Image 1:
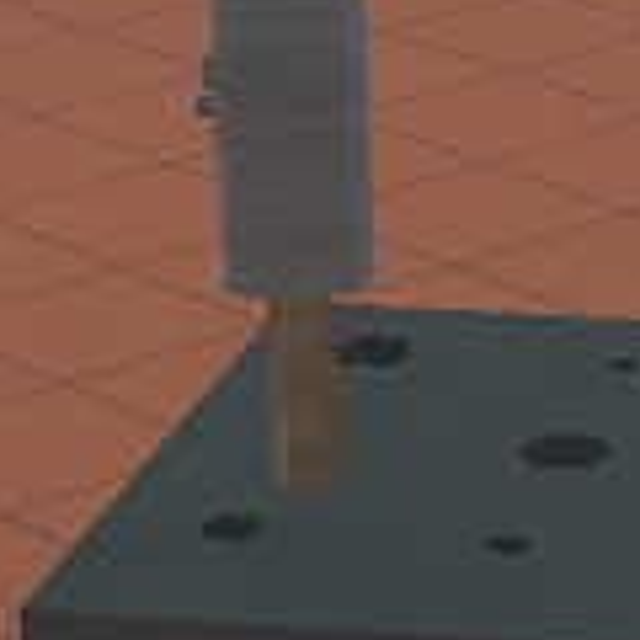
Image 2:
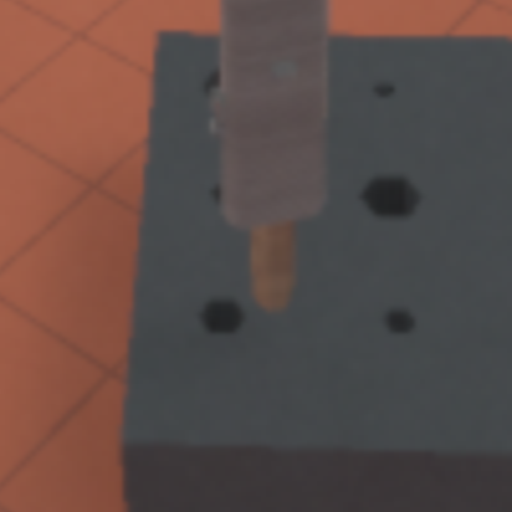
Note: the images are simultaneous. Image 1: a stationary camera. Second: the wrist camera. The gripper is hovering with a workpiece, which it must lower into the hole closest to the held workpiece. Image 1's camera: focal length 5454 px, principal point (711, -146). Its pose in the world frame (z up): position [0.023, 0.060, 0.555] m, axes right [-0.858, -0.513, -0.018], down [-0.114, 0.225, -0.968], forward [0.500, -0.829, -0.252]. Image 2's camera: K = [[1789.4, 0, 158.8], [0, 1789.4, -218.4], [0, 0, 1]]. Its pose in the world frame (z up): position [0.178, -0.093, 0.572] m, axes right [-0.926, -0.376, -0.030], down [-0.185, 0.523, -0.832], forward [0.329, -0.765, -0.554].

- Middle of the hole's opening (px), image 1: (234, 527)
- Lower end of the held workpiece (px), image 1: (306, 486)
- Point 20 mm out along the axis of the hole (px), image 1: (222, 234)
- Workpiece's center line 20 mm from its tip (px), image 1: (294, 190)
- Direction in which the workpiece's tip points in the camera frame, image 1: [0.02, 0.97, 0.25]
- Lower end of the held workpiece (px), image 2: (272, 300)
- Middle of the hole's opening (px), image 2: (222, 316)
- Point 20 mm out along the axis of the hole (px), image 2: (219, 178)
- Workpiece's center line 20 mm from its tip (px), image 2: (273, 159)
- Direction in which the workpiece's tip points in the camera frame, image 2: [0.03, 0.83, 0.55]
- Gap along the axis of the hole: 3.4 mm
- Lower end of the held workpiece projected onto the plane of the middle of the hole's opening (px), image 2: (272, 323)
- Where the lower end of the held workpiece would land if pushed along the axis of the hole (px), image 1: (308, 536)
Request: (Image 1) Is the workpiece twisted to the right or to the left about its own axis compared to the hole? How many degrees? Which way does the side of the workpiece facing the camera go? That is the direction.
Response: Hard to tell from this view: probably between 6.0° left and 29.0° right. A closer look or another angle would help.
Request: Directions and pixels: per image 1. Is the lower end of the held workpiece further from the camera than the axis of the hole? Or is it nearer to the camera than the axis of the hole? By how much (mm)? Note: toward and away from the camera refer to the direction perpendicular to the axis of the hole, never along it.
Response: Nearer, 2.2 mm
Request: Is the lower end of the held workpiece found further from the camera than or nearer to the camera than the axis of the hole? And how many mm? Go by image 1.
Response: Nearer, 2.2 mm
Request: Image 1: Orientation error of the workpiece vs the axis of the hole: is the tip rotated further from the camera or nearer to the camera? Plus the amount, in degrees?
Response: 0.0°
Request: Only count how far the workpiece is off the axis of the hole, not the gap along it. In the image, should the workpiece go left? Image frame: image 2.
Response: Yes
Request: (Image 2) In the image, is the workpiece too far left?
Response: No
